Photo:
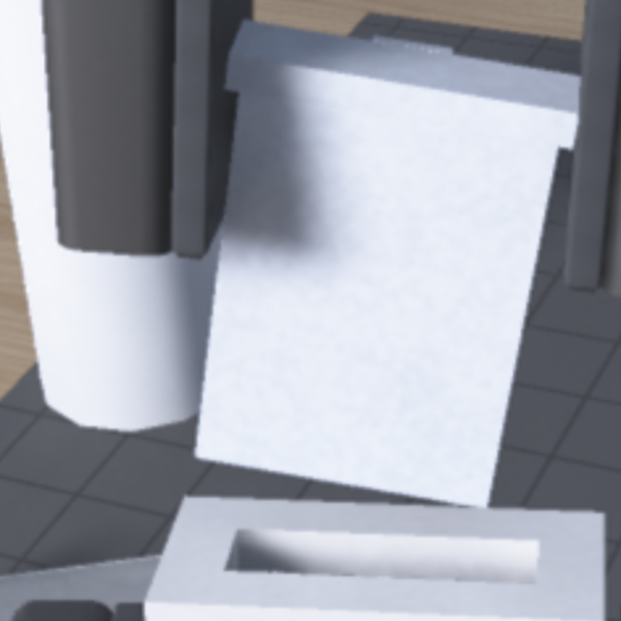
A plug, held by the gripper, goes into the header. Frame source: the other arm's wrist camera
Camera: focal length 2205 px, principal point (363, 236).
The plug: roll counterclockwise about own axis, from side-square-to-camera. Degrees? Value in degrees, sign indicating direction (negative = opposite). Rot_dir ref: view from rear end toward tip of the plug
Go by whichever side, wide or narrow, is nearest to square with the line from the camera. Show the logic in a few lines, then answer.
Across its tip, its midline runs from (201, 439) to (487, 489)
Square to the camera, that would run from (201, 441) to (488, 487)
So it's rolled about 2° clockwise
Answer: -2

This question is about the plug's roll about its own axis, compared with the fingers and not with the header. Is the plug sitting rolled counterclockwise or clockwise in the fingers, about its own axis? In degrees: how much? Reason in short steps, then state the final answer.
Across its tip, its midline runs from (201, 439) to (487, 489)
Square in the fingers, that would run from (201, 439) to (487, 489)
So it's rolled about 0°
Answer: 0°

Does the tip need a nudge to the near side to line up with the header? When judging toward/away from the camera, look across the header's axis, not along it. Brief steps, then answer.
Tip at (344, 464), header at (382, 555)
Gap along the axis ≈ 2.9 mm
Pushed straight in, it lands at (345, 508)
Its miss has a component of 47.8 px to the far side
Scale that way ≈ 8.32 px/mm
Offset = 47.8 / 8.32 = 5.7 mm
Answer: Yes

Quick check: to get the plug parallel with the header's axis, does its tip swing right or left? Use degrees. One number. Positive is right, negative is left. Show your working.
Tip at (344, 464)
20 mm back along its center line: (392, 160)
If it were straight, that would be at (339, 139)
The difference has a component of 52.8 px right
At about 18.26 px/mm, that's 52.8 / 18.26 = 2.9 mm
Its rear end leans asin(2.9 / 20) = 8° that way, so its tip points left
Answer: 8

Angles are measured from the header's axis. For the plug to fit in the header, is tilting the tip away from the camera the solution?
No

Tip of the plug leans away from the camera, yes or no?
Yes

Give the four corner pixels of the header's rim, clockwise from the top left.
(237, 528), (538, 541), (535, 584), (223, 571)

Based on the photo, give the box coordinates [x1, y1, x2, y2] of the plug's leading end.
[195, 419, 490, 511]

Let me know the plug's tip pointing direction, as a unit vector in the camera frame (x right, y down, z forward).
[-0.14, 0.87, 0.47]
